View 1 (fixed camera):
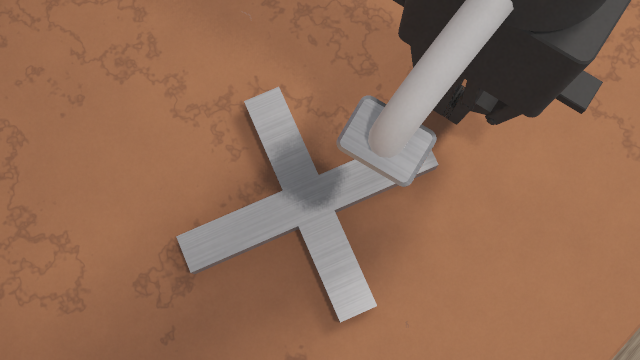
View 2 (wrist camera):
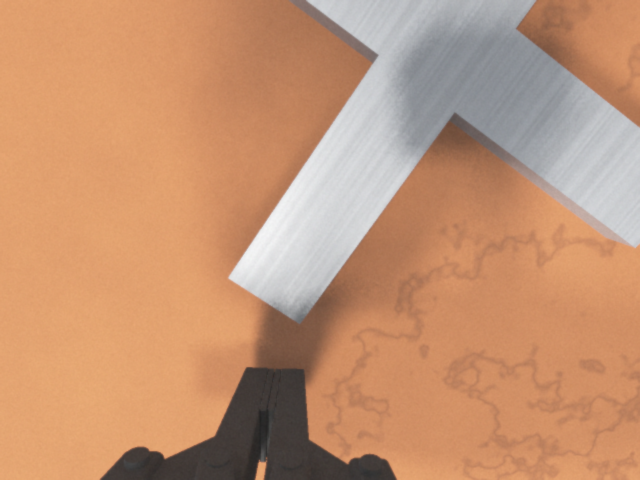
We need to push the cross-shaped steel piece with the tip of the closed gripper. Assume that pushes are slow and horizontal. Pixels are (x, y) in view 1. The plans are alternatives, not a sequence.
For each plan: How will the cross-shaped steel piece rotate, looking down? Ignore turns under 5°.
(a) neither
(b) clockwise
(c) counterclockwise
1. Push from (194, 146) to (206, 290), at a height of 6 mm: c
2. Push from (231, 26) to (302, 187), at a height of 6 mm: a
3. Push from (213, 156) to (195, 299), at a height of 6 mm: c
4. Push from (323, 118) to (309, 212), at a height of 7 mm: a
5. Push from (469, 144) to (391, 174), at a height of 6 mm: a
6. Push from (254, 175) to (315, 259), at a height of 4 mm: c
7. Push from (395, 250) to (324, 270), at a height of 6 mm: b
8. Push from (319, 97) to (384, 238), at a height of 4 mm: b
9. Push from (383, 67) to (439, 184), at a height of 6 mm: b
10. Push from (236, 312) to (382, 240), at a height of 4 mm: c
